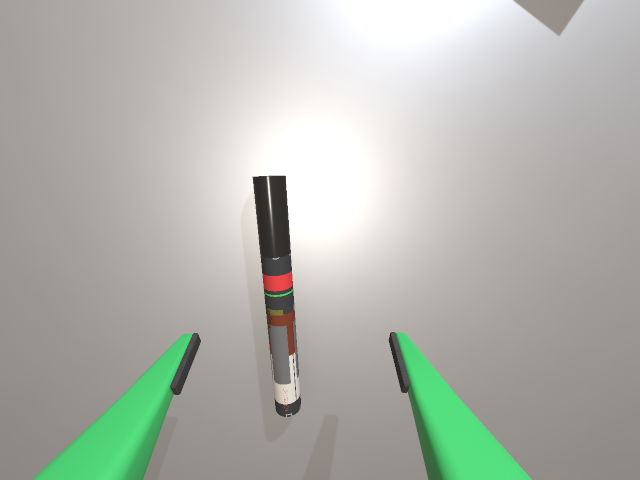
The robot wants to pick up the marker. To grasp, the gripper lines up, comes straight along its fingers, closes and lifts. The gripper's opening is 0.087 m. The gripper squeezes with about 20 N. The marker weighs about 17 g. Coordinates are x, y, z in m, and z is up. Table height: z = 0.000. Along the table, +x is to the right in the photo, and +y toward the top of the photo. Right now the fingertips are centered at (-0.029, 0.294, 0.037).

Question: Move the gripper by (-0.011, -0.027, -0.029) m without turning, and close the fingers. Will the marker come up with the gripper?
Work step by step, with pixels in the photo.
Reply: Open fingertips: (206, 348) and (355, 347)
Their height above the table: 0.008 m
Way in: clear.
The fingers overlap it by 0.010 m from their tips.
Width at the pads: 0.015 m
Once gripped, the pads press on it head-on.
Weight: about 17 g
Center of mass: (279, 303)
The pads can hold that.
Answer: Yes.
